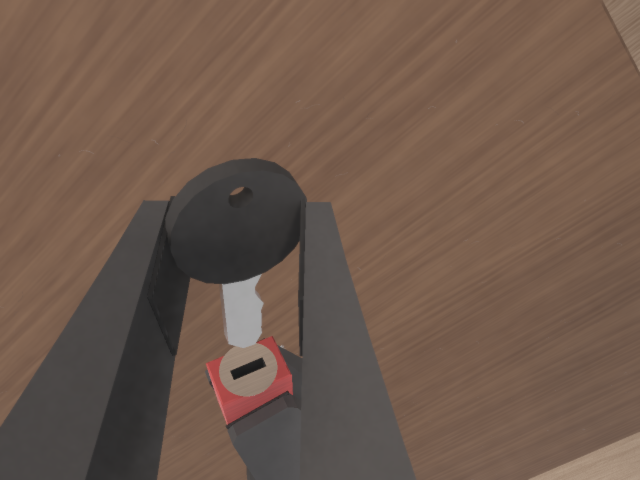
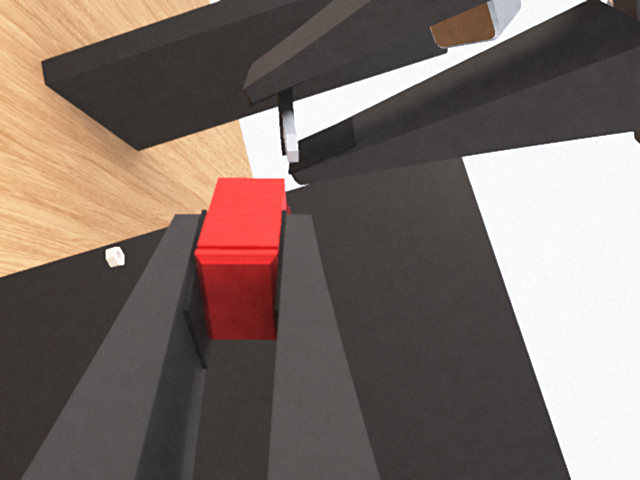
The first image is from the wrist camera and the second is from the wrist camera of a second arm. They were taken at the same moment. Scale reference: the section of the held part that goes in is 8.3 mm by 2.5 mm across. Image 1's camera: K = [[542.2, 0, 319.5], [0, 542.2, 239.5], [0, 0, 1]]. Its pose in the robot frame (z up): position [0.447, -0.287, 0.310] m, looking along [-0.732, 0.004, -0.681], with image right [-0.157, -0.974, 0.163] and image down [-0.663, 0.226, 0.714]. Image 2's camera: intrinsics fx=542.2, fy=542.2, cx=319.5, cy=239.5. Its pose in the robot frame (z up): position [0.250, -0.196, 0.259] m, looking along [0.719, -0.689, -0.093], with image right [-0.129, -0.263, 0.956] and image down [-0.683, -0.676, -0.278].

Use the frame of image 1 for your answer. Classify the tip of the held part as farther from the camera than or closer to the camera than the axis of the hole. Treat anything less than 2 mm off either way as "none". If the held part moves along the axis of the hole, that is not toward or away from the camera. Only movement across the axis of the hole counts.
closer
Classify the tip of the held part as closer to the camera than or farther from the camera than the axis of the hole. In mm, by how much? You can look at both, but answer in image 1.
closer, 6 mm
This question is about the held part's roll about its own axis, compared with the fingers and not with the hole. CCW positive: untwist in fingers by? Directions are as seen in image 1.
-25°
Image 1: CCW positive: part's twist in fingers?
+25°
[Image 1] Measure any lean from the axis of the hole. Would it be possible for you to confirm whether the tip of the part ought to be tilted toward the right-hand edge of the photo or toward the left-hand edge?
It ought to be tilted toward the right-hand edge.
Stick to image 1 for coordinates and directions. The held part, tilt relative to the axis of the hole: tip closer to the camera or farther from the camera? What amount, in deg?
closer, 7 degrees
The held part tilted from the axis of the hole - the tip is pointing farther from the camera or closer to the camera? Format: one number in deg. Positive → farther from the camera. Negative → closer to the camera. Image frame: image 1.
-7
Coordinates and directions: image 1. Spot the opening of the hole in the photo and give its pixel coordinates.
(248, 368)
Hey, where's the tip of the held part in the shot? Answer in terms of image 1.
(247, 341)
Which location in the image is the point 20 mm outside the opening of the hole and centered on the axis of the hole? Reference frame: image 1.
(240, 328)
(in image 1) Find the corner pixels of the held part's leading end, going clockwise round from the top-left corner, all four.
(239, 338), (250, 334), (255, 344), (243, 348)
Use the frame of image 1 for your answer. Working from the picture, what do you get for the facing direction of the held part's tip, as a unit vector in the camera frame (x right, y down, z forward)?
[-0.05, 0.73, 0.69]
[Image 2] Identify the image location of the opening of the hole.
(255, 217)
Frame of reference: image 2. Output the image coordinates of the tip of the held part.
(293, 155)
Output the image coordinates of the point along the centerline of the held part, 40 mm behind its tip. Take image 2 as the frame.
(284, 104)
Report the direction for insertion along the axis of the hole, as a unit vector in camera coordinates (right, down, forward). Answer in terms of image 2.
[0.00, 0.59, -0.81]
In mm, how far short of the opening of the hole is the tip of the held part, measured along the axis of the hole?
25 mm
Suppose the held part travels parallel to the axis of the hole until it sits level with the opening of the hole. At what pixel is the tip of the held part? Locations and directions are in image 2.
(287, 215)
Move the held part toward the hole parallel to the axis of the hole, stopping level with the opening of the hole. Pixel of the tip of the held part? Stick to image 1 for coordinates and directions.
(256, 391)
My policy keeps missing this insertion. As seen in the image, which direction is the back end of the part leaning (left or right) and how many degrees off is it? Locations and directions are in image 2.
Left, 5 degrees
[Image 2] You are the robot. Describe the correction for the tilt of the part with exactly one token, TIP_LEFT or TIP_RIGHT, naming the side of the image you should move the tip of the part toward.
TIP_LEFT
